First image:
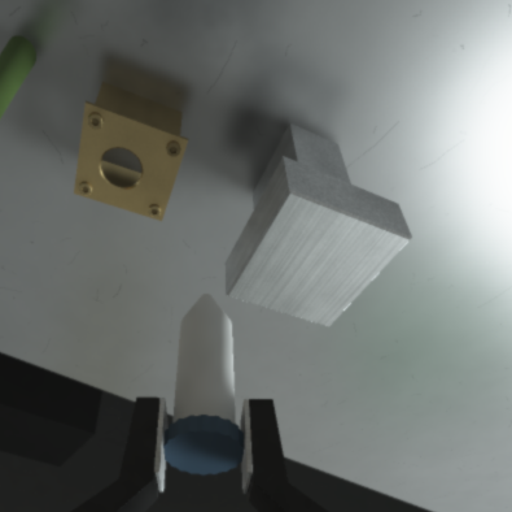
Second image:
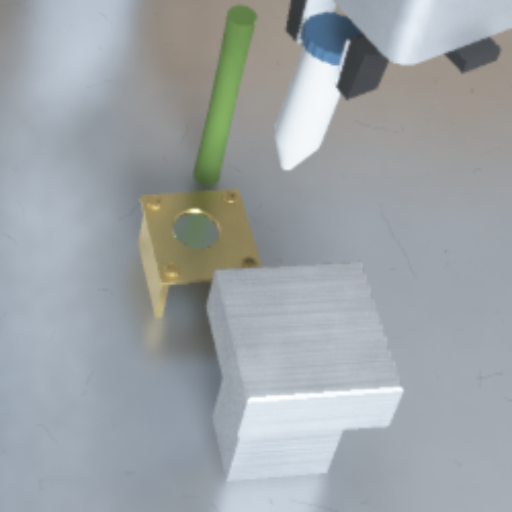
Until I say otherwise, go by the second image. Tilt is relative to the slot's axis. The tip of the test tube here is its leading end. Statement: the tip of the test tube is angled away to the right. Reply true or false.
false
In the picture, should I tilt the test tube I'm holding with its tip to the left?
No
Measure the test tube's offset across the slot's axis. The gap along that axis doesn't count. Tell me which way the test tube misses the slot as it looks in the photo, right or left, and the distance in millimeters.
Right, 28.8 millimeters
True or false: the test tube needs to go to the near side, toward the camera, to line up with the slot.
False
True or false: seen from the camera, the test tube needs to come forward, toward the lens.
False
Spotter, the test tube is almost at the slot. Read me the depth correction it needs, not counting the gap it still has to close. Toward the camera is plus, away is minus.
-31.5 mm
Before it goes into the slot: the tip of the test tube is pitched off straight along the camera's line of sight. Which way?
Toward the lens
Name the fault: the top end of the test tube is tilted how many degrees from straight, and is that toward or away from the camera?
4 degrees away from the camera
